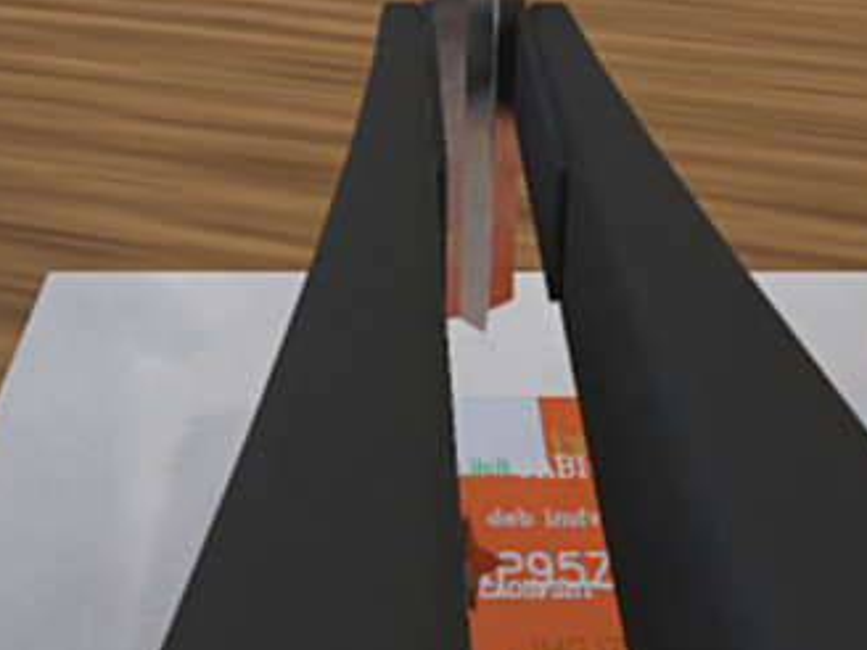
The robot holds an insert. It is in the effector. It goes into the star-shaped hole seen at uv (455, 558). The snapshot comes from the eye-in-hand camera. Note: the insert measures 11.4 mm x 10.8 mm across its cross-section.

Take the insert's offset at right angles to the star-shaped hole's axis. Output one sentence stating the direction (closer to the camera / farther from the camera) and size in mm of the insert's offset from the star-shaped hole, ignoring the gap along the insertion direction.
The insert is 15.8 mm farther from the camera.
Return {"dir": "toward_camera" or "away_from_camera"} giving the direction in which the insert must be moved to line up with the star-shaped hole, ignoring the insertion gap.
{"dir": "toward_camera"}
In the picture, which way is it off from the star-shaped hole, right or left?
right
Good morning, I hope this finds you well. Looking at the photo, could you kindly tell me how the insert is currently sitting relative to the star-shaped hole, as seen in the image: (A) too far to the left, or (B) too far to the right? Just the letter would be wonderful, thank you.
B
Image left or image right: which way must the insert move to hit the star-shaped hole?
Image left
